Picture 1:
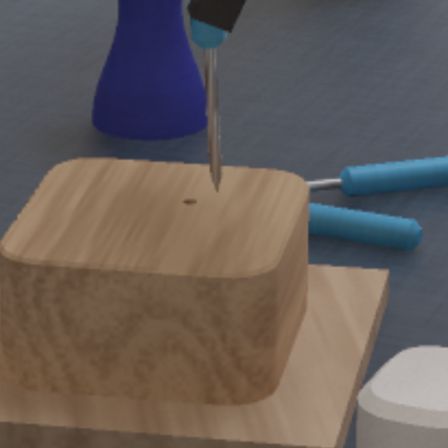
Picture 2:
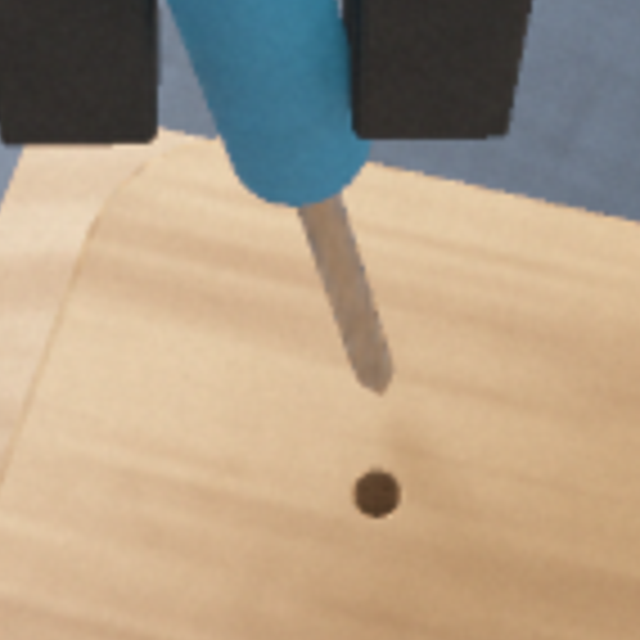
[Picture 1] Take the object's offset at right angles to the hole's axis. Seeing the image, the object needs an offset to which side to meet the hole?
The left
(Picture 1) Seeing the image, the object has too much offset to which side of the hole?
The right
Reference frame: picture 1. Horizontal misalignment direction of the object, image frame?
right
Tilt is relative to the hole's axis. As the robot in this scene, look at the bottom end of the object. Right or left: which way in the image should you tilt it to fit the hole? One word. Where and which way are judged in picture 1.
left
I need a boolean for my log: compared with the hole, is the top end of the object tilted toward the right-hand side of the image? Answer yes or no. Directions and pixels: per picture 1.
no
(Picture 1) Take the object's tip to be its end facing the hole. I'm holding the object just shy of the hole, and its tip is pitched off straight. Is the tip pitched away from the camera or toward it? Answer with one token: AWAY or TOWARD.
TOWARD
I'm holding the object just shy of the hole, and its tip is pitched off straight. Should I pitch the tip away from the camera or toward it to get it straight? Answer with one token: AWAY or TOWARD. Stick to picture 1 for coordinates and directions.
AWAY
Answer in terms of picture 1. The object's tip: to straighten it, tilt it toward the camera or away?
Away, by 8°.
